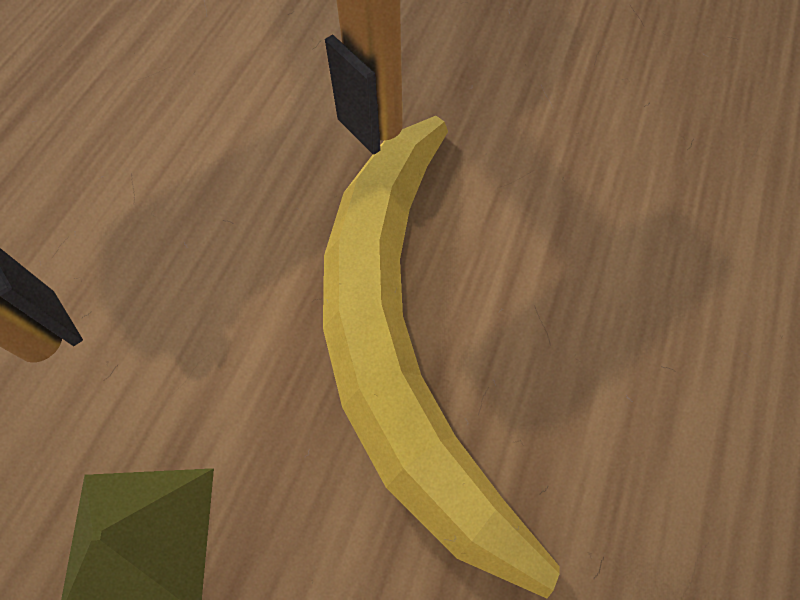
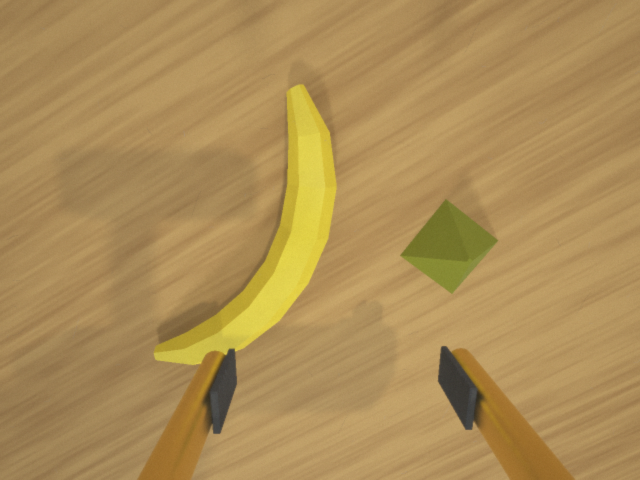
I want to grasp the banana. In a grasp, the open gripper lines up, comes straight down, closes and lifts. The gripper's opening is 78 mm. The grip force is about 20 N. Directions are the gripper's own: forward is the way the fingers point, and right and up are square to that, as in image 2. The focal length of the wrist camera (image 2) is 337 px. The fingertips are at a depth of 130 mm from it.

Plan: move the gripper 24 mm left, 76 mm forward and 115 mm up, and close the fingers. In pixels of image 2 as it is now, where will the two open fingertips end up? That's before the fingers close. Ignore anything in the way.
(209, 85) and (358, 86)

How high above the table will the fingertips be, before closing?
8 mm

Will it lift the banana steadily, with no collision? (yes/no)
no
